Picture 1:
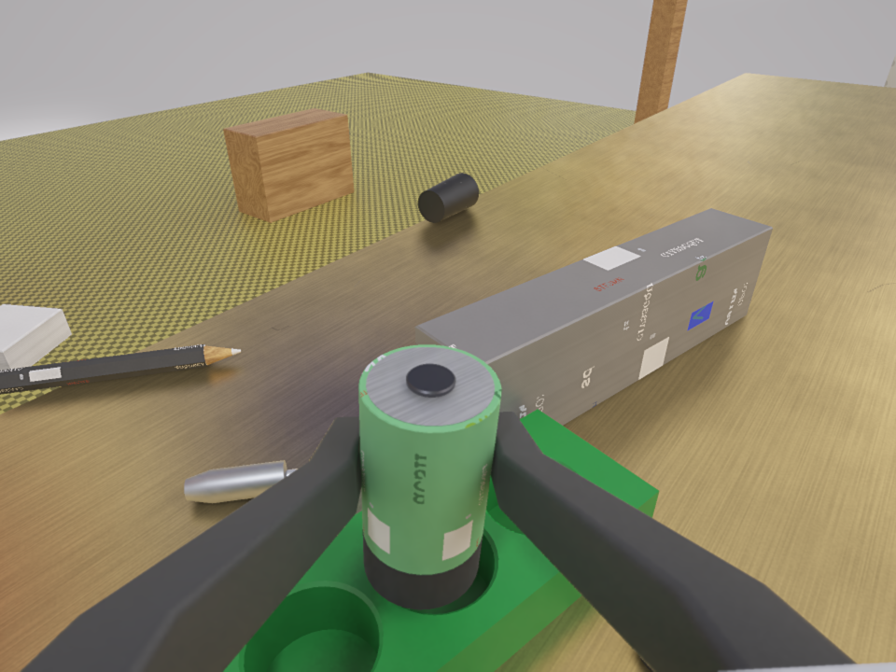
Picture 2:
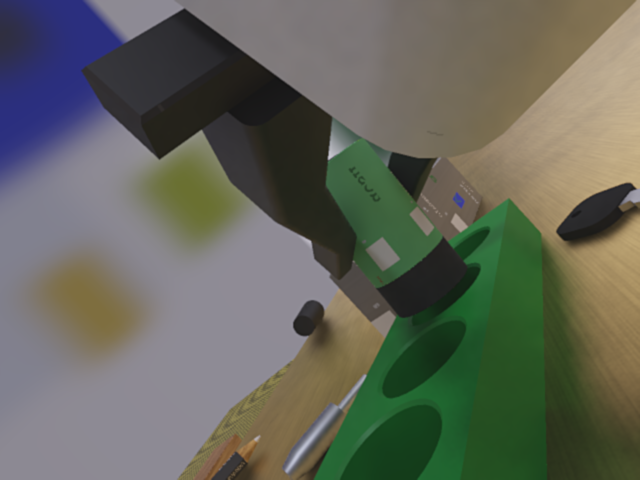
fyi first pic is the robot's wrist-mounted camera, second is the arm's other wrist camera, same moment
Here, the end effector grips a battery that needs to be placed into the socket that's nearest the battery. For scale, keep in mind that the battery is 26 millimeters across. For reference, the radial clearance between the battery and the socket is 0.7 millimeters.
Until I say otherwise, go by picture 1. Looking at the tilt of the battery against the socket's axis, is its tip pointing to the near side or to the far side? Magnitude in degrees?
Far side, 1°
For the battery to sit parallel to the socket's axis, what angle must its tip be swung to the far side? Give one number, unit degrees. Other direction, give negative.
-1
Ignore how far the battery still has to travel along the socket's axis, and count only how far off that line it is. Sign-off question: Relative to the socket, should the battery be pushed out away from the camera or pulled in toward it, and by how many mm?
Out away from the camera, 2.7 mm
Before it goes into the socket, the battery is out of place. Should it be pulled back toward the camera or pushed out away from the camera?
Pushed out
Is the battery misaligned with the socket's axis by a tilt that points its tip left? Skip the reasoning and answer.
Yes
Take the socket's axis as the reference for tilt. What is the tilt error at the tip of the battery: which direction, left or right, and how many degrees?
Left, 3°
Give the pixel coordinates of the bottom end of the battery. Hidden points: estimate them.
(421, 558)
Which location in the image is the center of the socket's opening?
(436, 558)
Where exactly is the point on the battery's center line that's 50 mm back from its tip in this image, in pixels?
(430, 382)
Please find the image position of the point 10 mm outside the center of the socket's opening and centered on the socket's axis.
(435, 529)
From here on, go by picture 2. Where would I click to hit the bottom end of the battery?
(432, 291)
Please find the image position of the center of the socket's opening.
(442, 293)
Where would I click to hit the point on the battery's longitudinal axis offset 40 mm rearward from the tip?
(351, 191)
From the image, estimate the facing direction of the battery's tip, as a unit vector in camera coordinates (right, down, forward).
[0.63, 0.78, 0.00]
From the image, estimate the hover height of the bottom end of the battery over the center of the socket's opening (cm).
0.37 cm
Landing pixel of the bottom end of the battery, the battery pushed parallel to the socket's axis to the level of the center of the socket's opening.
(440, 300)
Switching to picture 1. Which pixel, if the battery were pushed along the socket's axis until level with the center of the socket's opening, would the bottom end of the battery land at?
(421, 568)
